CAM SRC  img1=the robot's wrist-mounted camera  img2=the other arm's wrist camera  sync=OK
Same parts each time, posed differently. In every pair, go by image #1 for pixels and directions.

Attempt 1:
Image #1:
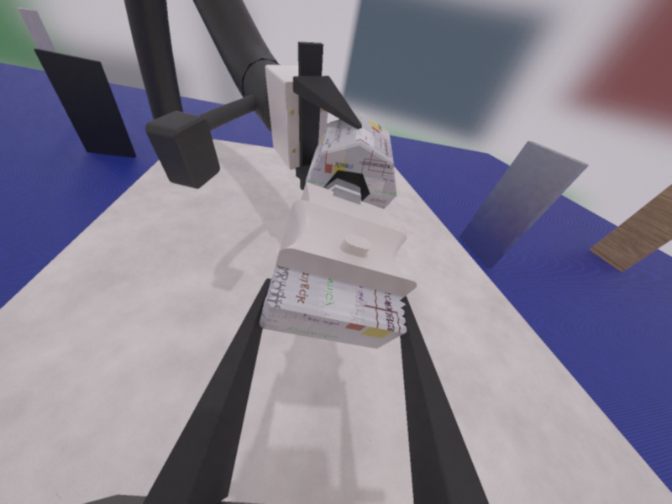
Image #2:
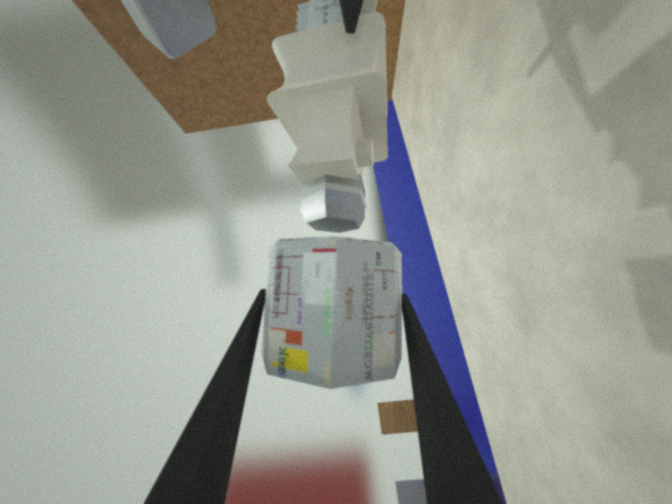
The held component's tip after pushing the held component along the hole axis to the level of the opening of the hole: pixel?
(341,187)
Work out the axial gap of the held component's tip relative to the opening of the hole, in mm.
10 mm

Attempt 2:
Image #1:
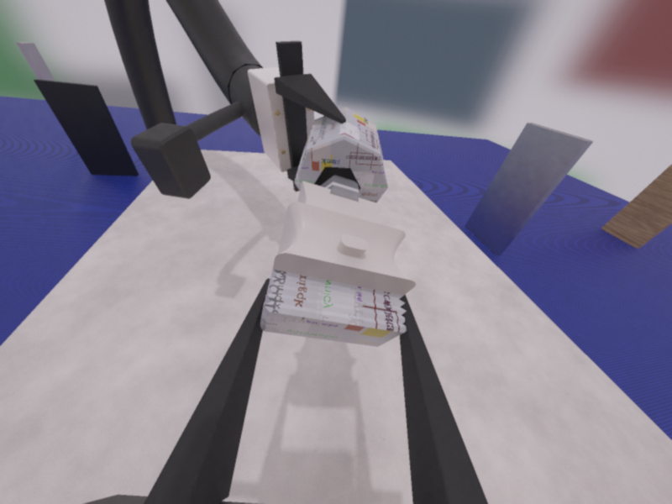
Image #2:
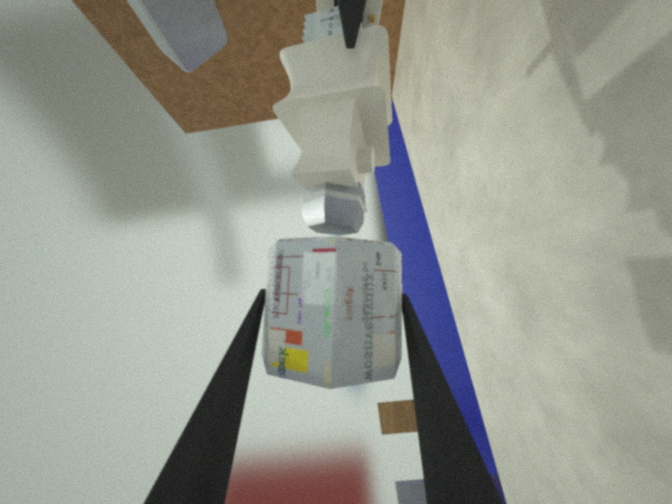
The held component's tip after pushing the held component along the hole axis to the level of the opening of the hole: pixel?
(339,184)
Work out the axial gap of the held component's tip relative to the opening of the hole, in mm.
9 mm

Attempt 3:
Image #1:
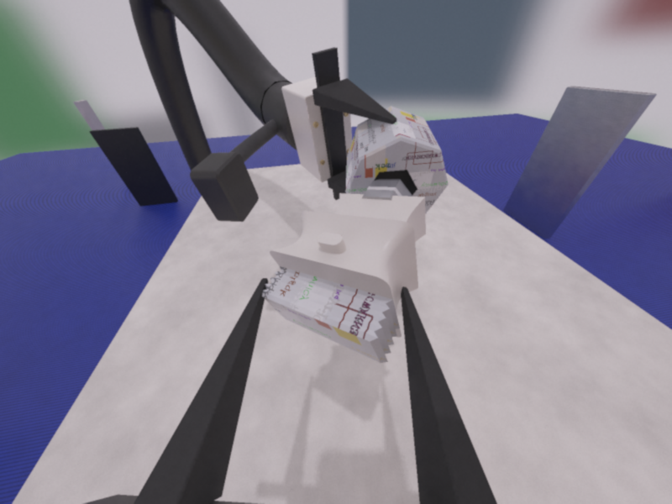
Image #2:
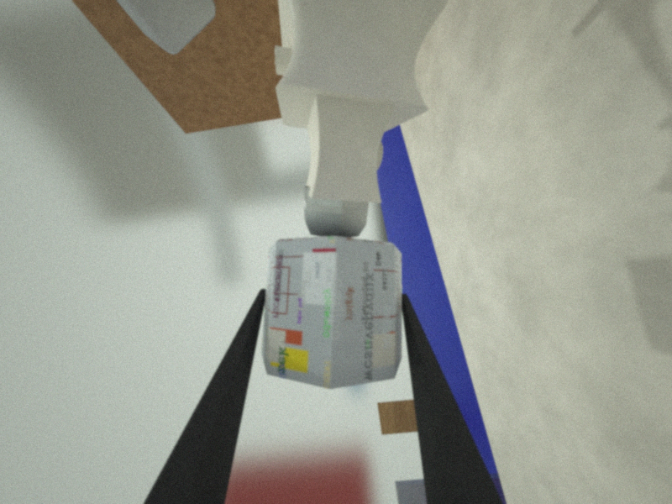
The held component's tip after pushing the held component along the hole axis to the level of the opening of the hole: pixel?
(390,188)
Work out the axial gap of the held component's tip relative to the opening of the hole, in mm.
7 mm

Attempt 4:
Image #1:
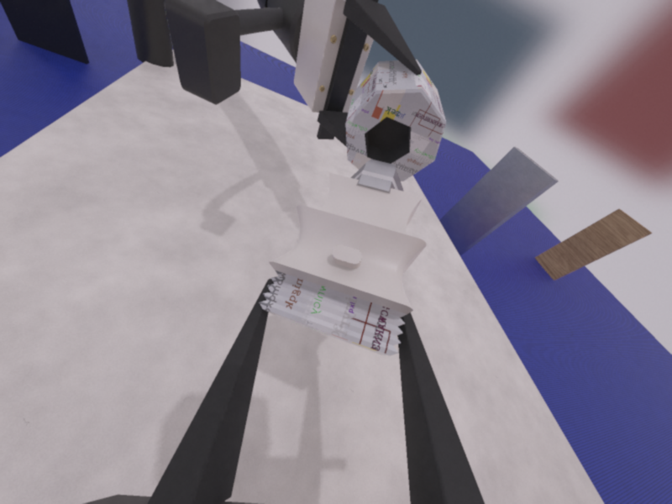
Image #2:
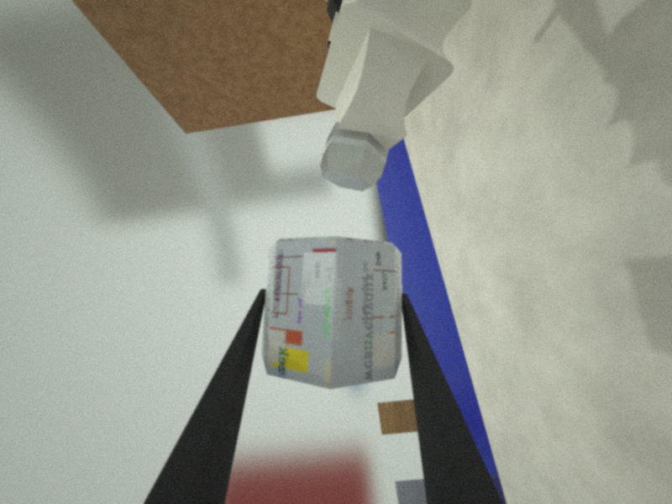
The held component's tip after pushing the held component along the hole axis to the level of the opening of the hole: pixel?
(380,146)
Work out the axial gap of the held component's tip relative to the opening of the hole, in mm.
33 mm

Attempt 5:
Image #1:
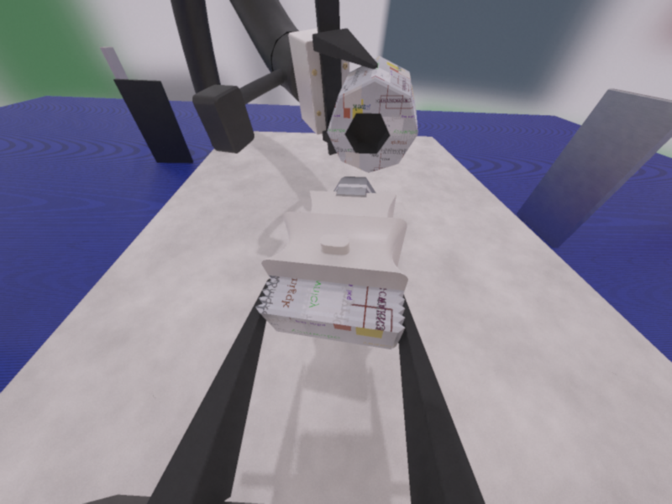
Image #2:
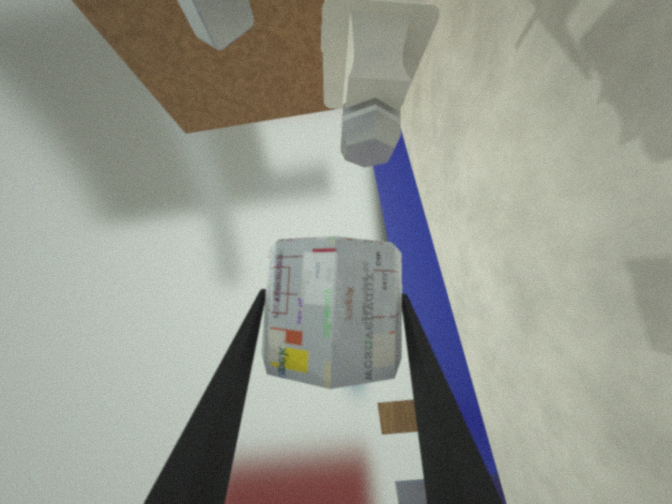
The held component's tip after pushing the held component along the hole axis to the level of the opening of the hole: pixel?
(363,153)
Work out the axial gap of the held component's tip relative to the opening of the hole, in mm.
48 mm

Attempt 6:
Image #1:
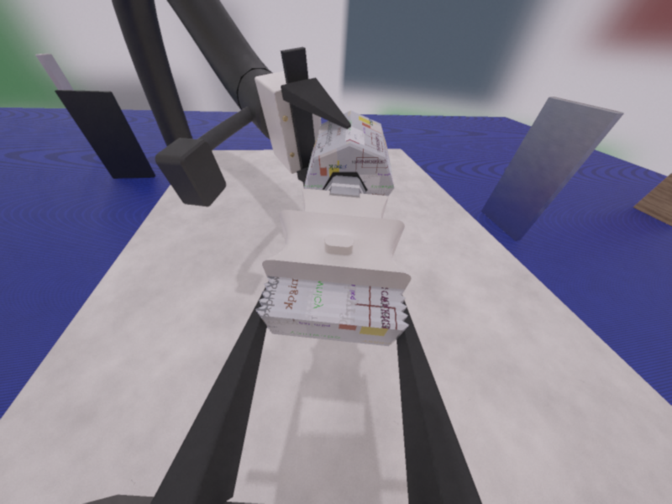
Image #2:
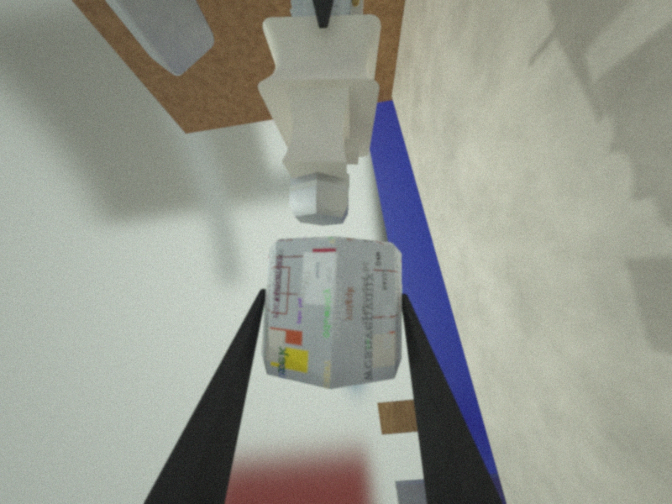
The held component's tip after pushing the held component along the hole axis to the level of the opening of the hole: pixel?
(346,179)
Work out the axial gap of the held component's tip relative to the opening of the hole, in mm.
14 mm
